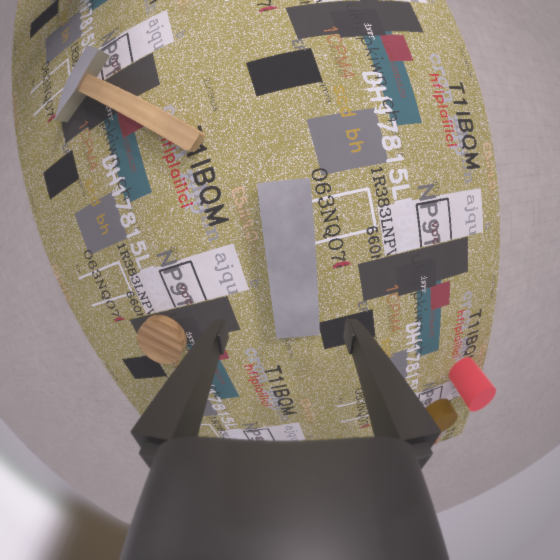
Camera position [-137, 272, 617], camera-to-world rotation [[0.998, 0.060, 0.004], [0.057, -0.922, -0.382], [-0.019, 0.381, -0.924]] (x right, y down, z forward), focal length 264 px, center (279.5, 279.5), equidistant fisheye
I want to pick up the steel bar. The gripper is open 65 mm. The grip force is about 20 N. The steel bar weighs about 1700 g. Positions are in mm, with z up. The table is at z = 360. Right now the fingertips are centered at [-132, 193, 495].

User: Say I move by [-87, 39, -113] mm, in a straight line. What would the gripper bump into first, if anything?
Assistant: Nothing
